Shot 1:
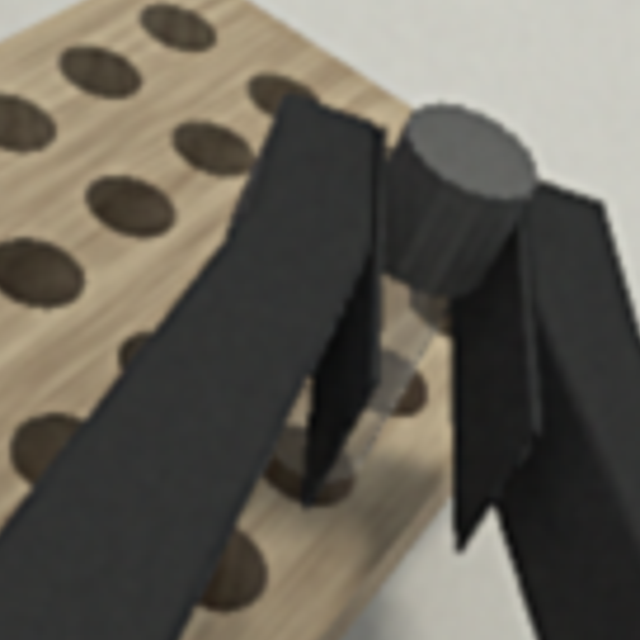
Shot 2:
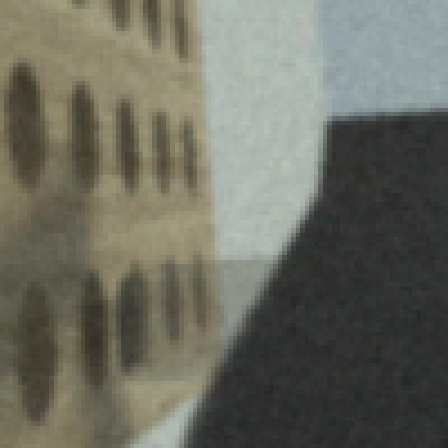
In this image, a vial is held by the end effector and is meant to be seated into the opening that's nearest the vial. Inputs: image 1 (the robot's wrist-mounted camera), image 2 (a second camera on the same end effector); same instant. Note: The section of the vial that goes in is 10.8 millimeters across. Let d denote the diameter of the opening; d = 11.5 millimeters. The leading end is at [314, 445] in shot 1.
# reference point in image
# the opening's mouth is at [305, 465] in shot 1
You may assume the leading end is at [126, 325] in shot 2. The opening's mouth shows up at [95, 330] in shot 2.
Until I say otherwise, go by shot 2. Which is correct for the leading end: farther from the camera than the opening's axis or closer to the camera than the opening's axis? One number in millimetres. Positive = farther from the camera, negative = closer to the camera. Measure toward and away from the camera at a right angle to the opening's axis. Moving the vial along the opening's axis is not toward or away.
-0.1
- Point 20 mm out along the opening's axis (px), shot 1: [371, 336]
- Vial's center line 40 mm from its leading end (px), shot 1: [464, 165]
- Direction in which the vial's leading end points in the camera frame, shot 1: [-0.39, 0.73, 0.57]
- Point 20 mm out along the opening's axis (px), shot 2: [299, 310]
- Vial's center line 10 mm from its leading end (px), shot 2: [228, 317]
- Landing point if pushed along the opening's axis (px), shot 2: [95, 328]
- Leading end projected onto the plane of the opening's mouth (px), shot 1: [304, 464]
